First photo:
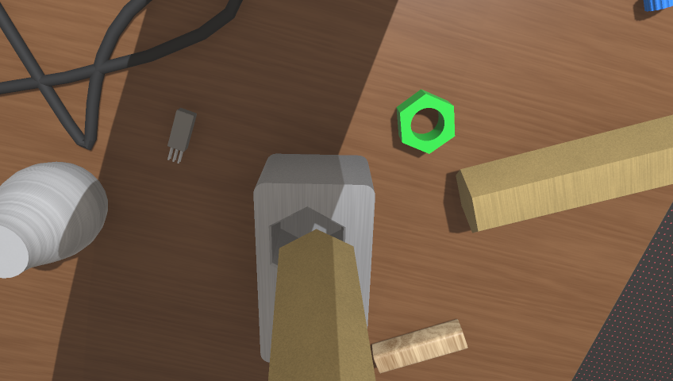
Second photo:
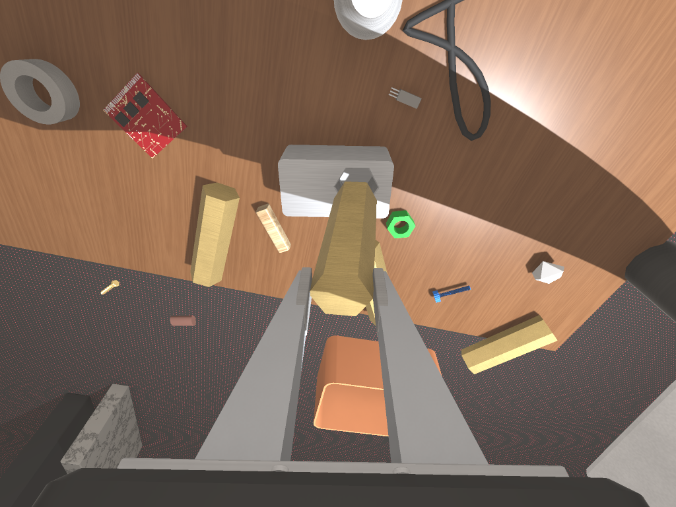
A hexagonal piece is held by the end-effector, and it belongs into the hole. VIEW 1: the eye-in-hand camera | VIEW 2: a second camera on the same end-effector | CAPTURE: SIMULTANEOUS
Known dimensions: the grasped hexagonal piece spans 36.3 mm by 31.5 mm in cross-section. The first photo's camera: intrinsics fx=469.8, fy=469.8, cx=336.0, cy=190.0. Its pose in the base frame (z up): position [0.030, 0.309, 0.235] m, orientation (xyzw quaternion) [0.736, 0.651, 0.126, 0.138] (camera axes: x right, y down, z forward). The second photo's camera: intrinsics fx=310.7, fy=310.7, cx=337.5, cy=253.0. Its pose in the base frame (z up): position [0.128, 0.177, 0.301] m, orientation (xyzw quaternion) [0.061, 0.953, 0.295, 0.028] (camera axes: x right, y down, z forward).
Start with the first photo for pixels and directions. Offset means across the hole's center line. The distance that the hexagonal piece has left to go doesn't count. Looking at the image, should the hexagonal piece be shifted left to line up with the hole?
Yes
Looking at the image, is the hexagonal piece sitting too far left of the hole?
No
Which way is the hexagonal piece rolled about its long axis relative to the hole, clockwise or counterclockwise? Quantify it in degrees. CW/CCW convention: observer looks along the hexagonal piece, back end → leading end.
Counterclockwise, 1°
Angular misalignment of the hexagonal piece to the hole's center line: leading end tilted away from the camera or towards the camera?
Towards
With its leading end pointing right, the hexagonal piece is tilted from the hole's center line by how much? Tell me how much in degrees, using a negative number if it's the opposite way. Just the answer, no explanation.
-4
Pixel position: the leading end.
x=316, y=264
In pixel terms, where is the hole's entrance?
x=307, y=246
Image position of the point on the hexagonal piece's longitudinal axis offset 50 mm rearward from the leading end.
x=320, y=353
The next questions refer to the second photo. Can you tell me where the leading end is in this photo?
x=355, y=199
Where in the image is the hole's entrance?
x=356, y=187
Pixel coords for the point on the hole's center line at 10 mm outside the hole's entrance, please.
x=356, y=191
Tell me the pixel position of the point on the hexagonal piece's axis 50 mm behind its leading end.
x=350, y=231
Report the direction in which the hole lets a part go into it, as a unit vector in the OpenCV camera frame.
[0.02, -0.57, 0.82]
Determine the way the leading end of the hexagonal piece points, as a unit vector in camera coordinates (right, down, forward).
[0.12, -0.61, 0.79]
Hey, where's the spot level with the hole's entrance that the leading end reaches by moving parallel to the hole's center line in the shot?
x=354, y=192
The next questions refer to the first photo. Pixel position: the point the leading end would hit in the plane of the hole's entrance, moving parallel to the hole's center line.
x=317, y=248
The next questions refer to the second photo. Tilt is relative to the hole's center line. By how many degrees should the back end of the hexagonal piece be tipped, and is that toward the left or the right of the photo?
6°, toward the right.
